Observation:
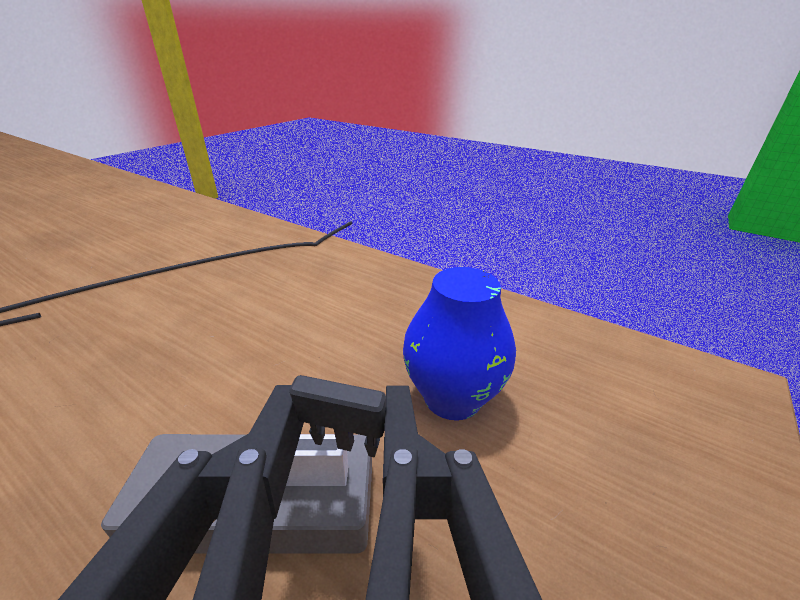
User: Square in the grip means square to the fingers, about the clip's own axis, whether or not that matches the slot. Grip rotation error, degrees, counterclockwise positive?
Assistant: -13°

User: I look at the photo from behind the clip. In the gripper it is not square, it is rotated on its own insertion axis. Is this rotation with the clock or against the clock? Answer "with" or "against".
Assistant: with

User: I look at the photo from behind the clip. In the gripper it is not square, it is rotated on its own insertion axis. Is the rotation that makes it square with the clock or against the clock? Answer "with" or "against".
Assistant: against

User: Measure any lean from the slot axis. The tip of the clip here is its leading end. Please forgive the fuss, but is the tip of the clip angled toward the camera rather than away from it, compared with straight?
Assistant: No

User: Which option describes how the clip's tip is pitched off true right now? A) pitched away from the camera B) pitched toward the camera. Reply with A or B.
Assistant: A

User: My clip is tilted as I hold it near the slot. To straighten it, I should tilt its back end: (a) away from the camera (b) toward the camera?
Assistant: a

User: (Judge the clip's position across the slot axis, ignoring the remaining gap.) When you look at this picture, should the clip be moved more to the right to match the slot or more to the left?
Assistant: left

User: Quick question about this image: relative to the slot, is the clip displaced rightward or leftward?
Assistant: It's displaced rightward.

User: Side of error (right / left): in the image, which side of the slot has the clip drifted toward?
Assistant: Right

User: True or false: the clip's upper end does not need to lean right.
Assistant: false

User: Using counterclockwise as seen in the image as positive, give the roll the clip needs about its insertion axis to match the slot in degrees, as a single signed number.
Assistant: 13

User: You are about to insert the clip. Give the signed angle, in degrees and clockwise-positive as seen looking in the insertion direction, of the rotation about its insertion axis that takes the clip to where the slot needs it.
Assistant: -13°

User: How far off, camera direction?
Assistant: 7.1 mm too close to the camera.
